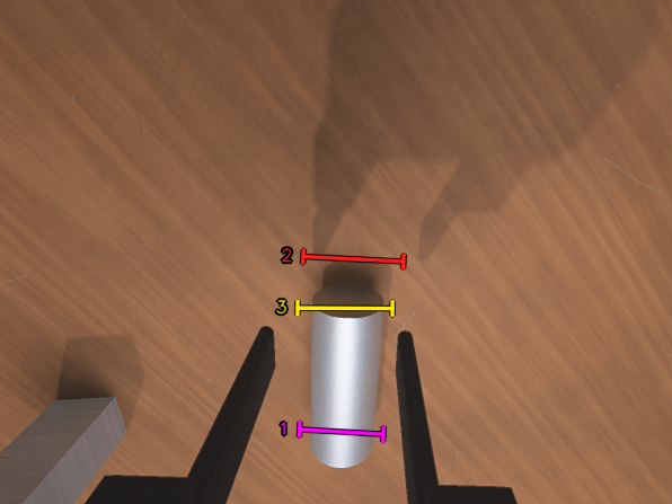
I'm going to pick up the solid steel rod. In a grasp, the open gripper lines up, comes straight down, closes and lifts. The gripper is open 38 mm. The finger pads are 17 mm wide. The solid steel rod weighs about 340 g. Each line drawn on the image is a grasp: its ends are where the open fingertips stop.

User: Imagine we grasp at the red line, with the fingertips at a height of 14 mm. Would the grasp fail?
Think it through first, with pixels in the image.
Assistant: Open fingertips: (303, 256) and (403, 261)
Way in: clear.
Between the pads: nothing. They close 9 mm to the side of it.
Answer: Yes.
